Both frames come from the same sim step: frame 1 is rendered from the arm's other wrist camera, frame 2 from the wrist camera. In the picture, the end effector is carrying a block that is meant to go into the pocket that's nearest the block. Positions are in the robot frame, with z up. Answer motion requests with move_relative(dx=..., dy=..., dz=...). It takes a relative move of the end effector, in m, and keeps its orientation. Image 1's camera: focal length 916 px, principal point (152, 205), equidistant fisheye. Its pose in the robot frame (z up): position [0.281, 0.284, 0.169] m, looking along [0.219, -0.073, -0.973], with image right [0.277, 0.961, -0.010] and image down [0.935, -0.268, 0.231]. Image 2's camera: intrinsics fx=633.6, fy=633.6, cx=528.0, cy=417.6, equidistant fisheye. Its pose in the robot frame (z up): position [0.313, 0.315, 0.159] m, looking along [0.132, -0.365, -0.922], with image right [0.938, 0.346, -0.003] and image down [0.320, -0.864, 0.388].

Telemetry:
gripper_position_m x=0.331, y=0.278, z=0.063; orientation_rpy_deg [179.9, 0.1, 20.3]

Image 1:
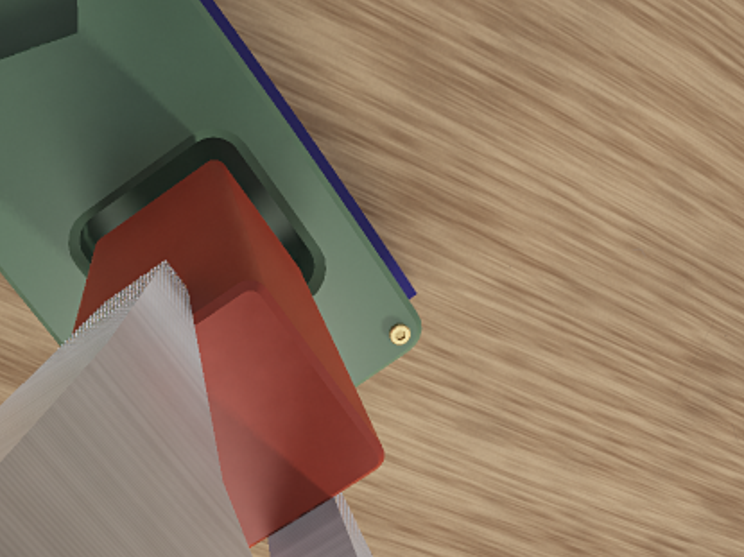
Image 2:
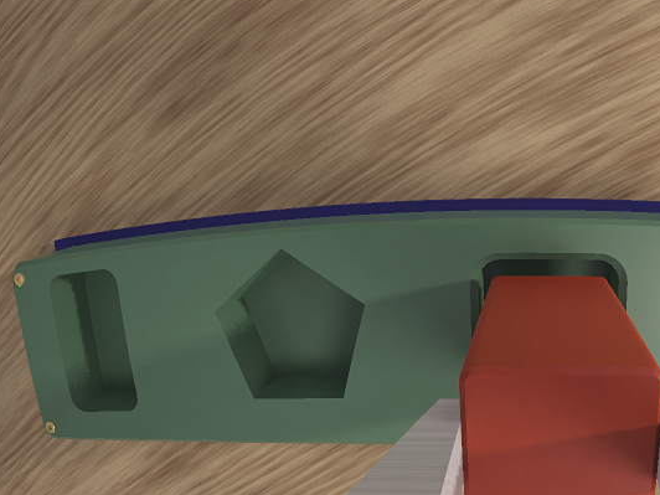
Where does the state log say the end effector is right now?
x=0.331, y=0.278, z=0.063
